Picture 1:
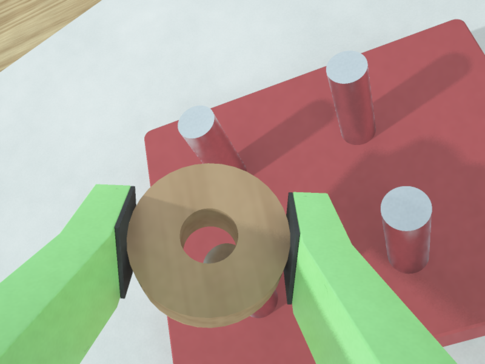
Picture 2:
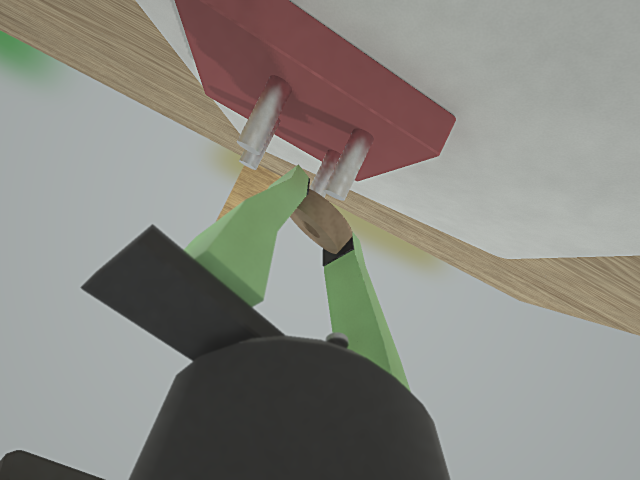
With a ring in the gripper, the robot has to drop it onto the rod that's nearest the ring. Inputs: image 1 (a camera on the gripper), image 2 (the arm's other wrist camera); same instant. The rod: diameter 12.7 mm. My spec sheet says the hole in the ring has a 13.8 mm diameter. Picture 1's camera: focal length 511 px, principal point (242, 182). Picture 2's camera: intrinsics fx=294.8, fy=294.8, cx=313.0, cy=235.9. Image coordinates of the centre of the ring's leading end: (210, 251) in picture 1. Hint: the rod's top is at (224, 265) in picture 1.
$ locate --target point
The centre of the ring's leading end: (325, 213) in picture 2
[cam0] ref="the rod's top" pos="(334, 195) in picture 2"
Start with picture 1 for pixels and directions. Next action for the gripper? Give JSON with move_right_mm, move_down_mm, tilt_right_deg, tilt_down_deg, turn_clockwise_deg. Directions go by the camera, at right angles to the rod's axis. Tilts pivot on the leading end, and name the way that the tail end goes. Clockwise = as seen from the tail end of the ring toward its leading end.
{"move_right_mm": 0.1, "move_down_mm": 0.1, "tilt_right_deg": -19, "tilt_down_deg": -2, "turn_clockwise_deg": 0}

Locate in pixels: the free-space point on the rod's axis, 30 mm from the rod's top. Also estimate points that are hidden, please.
(181, 224)

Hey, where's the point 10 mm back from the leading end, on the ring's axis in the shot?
(209, 238)

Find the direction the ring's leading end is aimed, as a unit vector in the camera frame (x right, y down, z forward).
[-0.04, 0.44, 0.90]

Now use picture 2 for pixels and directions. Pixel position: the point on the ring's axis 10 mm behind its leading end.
(313, 226)

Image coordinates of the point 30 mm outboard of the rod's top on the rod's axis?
(309, 244)

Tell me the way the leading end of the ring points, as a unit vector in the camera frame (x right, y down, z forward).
[0.67, -0.72, 0.20]

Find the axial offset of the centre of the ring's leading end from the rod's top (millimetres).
11

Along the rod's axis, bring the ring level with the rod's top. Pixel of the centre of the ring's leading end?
(334, 195)

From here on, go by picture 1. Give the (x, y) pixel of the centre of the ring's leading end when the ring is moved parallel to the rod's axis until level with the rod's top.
(223, 264)

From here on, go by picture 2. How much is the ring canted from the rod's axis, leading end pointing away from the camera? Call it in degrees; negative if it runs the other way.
10
